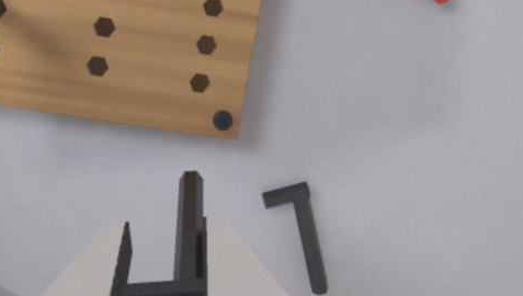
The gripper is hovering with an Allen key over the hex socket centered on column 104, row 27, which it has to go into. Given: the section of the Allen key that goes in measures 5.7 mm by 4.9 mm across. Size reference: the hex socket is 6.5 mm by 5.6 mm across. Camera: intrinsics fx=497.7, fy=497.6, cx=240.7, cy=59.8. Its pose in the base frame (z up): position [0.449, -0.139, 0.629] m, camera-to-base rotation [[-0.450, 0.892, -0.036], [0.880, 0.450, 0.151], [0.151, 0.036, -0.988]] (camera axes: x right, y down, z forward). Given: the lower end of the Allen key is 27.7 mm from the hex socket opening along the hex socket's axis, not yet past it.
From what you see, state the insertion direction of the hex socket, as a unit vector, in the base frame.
[0.00, 0.00, -1.00]
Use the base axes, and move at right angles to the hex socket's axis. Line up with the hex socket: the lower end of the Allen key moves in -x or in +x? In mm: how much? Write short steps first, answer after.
Move right ≈ -23.2 mm, along [-0.46, 0.89, 0.00]
Move down in the image ≈ -37.0 mm, along [0.89, 0.46, 0.00]
x: -23.2 × -0.46 + -37.0 × 0.89 = -22.3 mm
=> -x, 22.3 mm
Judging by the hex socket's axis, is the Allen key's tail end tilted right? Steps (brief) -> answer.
Tip at (191, 178)
30 mm back along its center line: (188, 277)
If it were straight, that would be at (199, 223)
The difference has a component of 10.9 px left
At about 5.49 px/mm, that's 10.9 / 5.49 = 2.0 mm
Its tail end leans asin(2.0 / 30) = 4° that way, so its tip points right
=> No
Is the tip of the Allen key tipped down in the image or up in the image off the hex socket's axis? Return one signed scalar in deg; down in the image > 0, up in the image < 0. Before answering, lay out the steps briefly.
Tip at (191, 178)
30 mm back along its center line: (188, 277)
If it were straight, that would be at (199, 223)
The difference has a component of 57.6 px down in the image
At about 5.39 px/mm, that's 57.6 / 5.39 = 10.7 mm
Its tail end leans asin(10.7 / 30) = 21° that way, so its tip points up in the image
=> -21
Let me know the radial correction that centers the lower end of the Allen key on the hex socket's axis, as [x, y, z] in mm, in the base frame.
[-22.4, -37.5, 0.0]
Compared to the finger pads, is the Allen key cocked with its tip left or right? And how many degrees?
0°
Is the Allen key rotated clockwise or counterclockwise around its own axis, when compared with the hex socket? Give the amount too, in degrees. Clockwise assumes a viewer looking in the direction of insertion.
Counterclockwise, 13°
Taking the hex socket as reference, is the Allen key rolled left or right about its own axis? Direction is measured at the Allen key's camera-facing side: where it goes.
Left
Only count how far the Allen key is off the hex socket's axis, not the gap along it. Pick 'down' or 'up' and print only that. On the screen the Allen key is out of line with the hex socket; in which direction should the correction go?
up
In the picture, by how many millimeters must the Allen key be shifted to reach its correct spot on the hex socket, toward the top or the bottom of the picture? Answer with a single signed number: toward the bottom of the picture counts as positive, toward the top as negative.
-37.0 mm
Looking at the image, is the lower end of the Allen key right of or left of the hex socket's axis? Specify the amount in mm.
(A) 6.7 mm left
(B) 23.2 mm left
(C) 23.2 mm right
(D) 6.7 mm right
C
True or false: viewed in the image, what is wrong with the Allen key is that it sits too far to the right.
True
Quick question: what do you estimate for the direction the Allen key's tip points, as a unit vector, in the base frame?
[-0.35, -0.10, -0.93]
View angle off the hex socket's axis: 7°
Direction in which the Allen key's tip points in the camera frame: [-0.08, -0.39, 0.92]
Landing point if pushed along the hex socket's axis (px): (186, 153)
